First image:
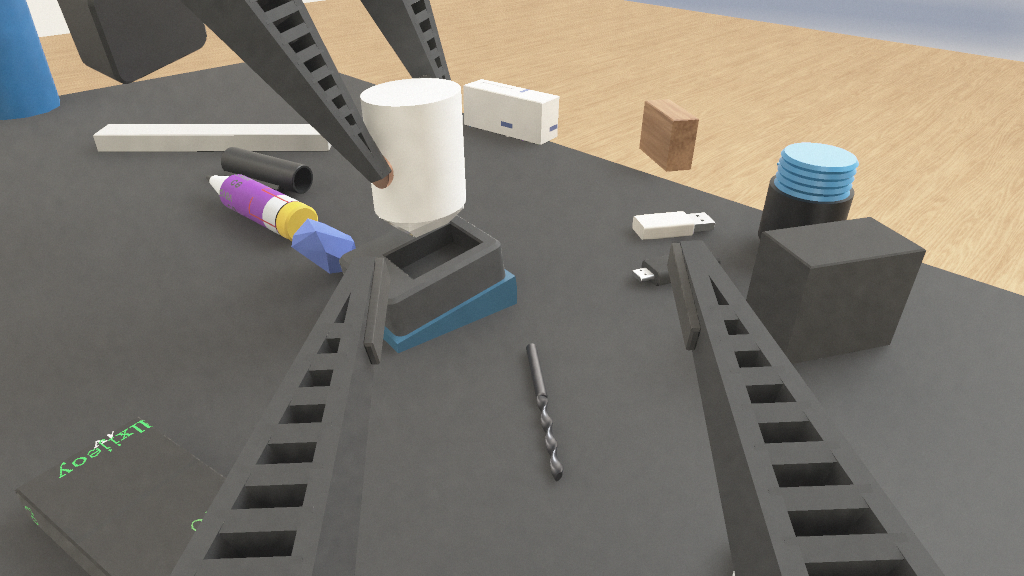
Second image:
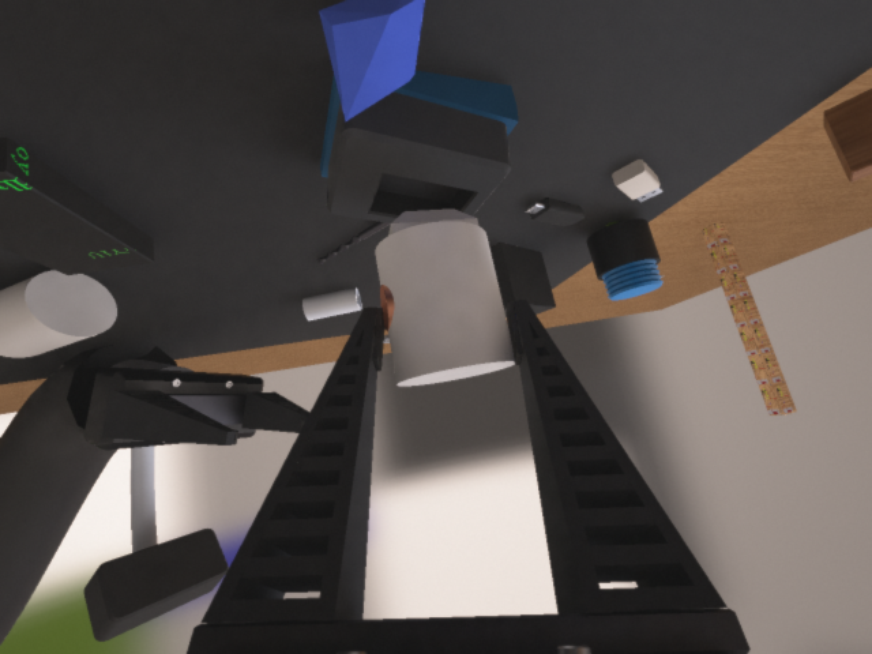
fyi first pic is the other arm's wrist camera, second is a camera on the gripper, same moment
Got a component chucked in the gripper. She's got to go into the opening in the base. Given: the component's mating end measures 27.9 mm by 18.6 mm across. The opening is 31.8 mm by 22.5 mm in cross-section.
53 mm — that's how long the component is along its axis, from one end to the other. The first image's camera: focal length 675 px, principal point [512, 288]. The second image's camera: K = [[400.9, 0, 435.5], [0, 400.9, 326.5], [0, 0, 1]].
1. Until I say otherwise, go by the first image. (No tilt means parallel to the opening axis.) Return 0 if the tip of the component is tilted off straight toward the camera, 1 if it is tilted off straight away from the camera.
0
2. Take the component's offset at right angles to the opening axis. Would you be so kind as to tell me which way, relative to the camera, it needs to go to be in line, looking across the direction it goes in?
Toward the camera
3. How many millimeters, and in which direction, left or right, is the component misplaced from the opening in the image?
1.7 mm, left
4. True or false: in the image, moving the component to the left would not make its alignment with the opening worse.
False
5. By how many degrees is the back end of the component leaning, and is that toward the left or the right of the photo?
7.6°, toward the right.
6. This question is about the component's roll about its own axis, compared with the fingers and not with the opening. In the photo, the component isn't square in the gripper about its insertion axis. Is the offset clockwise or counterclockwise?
Clockwise
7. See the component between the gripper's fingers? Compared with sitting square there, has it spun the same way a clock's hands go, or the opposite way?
It has spun the same way as a clock's hands, by 14.2°.
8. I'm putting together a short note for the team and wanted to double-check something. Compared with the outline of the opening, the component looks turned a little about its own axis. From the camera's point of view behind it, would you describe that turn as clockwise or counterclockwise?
Counterclockwise
